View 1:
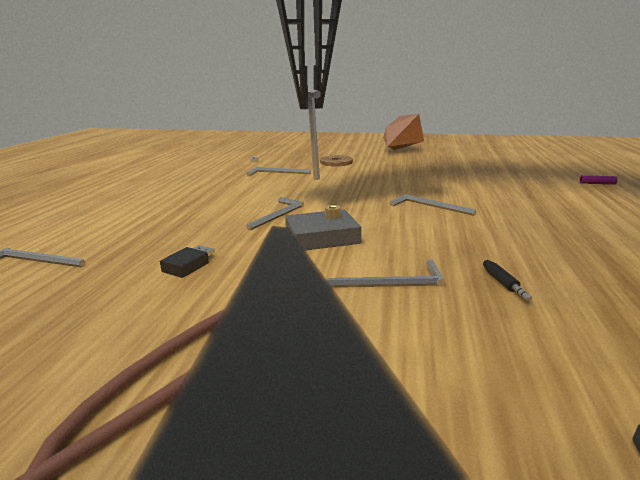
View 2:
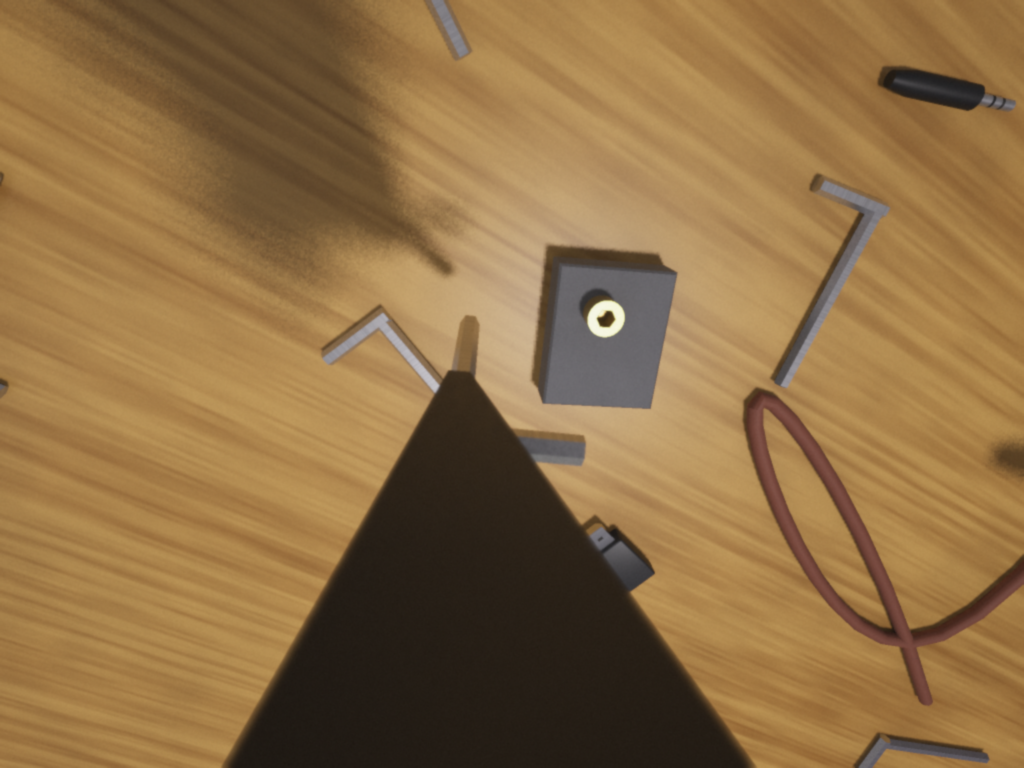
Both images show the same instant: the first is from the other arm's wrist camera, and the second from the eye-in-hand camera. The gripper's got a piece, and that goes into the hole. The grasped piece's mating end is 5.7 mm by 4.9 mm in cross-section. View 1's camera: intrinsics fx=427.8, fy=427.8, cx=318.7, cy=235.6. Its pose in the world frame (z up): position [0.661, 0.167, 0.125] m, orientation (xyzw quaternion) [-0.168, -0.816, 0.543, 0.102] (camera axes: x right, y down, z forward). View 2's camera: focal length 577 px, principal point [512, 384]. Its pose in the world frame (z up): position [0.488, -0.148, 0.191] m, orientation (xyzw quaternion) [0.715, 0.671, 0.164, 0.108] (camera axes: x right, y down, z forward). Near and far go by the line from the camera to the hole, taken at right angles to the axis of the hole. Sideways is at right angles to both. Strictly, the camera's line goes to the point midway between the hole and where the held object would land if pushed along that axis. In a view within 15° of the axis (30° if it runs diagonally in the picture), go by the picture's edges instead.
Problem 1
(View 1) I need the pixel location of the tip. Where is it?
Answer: [316, 179]
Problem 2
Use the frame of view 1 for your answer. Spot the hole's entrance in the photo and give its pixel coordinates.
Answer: [332, 207]
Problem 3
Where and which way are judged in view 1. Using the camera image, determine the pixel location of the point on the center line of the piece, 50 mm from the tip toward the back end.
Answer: [312, 116]
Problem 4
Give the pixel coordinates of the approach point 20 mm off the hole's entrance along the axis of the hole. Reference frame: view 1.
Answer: [332, 180]
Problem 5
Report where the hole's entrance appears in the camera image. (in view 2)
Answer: [606, 319]
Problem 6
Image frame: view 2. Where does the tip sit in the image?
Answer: [469, 323]
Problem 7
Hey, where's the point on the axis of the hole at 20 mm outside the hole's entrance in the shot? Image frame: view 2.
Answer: [623, 338]
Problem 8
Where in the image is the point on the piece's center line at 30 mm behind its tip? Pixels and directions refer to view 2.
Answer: [464, 362]
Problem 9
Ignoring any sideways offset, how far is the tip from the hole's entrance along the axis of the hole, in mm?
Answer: 10.3 mm
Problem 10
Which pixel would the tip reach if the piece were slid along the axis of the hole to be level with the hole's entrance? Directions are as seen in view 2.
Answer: [469, 313]
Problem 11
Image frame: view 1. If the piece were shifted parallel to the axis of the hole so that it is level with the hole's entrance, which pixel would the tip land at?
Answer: [316, 191]
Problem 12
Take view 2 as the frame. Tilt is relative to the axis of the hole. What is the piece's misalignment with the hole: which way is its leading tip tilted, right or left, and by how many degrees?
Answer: Right, 4 degrees
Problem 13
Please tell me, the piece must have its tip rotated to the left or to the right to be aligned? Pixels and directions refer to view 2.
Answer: To the left.
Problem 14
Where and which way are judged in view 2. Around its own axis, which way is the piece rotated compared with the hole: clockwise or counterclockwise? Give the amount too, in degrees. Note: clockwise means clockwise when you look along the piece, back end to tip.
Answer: clockwise, 2 degrees
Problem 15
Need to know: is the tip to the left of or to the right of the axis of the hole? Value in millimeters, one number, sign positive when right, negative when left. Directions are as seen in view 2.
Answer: -36.5
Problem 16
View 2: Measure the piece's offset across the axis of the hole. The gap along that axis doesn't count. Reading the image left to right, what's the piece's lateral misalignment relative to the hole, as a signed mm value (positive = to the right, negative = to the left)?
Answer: -36.5 mm
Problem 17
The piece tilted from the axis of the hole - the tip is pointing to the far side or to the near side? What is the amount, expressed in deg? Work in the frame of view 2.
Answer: 0 degrees
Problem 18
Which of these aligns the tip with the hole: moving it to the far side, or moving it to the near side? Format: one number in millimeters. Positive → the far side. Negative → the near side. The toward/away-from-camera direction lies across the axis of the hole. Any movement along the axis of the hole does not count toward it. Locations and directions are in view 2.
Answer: +21.1
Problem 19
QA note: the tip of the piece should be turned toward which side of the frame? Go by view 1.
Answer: Left
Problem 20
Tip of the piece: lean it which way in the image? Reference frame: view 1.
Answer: Left
